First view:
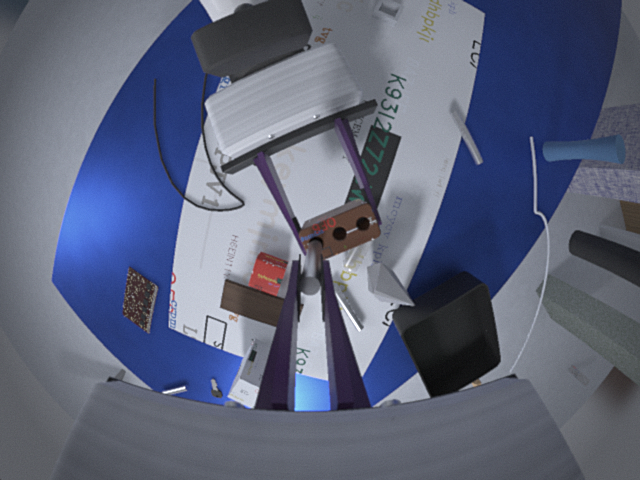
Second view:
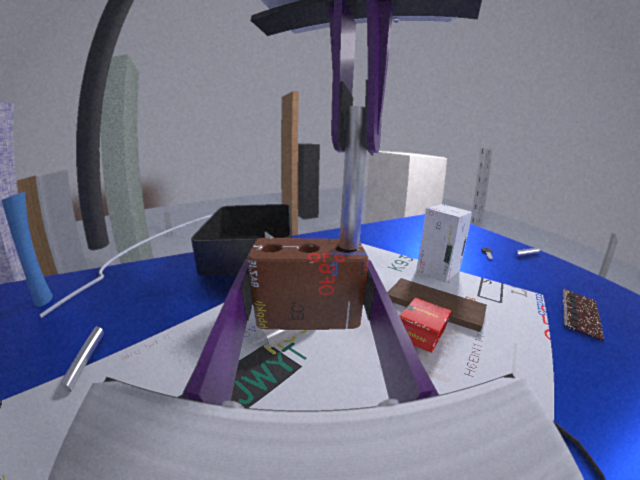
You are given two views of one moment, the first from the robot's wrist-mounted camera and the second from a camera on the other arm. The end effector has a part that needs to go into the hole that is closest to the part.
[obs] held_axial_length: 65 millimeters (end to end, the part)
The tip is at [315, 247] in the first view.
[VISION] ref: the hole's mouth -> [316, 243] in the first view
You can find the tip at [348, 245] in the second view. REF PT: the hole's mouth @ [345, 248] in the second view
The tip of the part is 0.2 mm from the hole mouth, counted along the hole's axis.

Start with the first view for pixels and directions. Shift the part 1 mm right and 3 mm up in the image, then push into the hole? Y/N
Yes. It's already straight, so go ahead.
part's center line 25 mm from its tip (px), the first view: [313, 258]
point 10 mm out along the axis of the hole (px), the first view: [316, 247]
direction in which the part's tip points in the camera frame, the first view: [0.00, -0.22, 0.98]
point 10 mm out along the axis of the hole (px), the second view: [346, 228]
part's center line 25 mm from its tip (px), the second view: [352, 195]
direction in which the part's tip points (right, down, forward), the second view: [-0.04, 0.95, 0.32]
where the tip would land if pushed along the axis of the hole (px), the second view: [348, 246]
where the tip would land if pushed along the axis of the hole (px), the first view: [315, 247]
